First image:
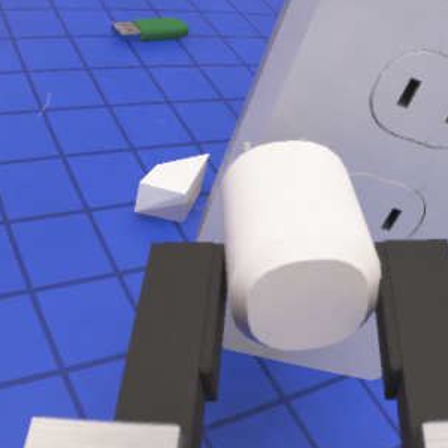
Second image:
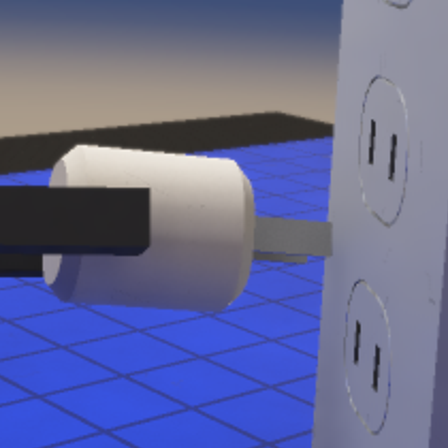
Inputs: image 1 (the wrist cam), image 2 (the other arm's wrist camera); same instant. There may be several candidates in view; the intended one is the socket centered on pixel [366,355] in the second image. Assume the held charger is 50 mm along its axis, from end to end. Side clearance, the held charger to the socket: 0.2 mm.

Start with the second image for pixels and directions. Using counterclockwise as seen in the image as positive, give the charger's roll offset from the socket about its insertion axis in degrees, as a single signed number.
22
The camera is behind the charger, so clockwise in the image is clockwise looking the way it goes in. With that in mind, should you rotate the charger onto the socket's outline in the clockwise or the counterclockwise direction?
Rotate it in the clockwise direction.
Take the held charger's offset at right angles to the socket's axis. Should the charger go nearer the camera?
Yes
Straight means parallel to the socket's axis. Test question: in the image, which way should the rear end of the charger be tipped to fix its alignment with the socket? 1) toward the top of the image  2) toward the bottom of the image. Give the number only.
2
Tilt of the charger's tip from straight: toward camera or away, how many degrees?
Away, 7°
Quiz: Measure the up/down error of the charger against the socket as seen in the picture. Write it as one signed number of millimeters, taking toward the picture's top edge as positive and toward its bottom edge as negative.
+19.4 mm
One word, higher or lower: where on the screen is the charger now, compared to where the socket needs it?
higher
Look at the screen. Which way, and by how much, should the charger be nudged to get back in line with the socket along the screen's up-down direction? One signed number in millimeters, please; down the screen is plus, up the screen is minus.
+19.4 mm
